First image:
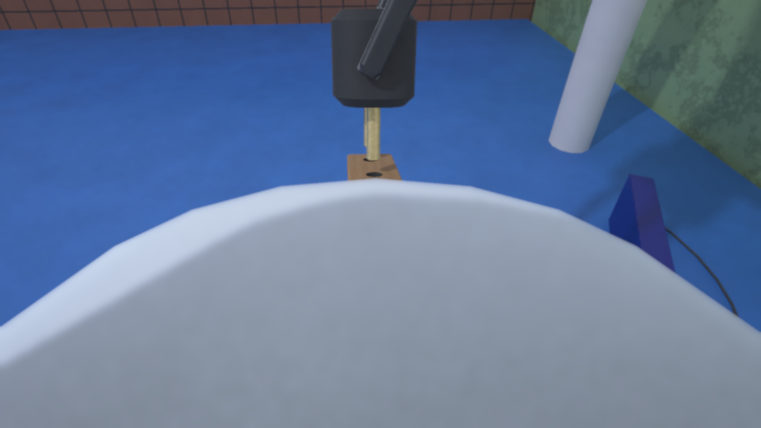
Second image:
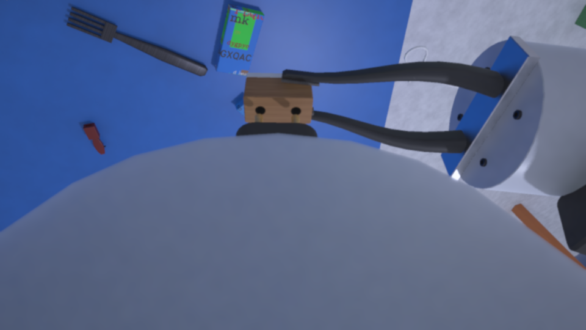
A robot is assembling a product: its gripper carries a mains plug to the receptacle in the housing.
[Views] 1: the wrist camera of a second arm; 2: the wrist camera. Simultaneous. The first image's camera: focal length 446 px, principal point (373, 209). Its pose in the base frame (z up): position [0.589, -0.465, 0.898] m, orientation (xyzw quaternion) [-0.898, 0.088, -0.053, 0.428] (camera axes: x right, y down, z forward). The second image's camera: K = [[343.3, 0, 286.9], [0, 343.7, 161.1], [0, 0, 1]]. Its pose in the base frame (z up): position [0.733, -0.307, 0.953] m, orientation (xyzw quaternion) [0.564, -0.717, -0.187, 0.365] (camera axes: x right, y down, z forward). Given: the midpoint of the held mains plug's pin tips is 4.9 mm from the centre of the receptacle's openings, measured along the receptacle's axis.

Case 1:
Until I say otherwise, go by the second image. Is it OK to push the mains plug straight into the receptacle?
Yes. It's lined up and straight, so slide it straight in.
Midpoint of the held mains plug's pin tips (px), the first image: (371, 152)
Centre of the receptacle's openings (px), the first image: (372, 166)
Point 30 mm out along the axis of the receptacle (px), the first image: (372, 78)
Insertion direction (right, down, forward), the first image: [0.00, 0.93, 0.36]
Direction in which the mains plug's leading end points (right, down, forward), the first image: [-0.01, 0.93, 0.36]
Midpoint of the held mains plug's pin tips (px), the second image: (277, 116)
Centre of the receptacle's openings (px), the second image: (278, 110)
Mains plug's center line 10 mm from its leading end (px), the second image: (277, 129)
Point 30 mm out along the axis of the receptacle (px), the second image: (277, 149)
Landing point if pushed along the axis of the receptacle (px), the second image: (277, 111)
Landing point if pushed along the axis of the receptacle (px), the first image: (371, 166)
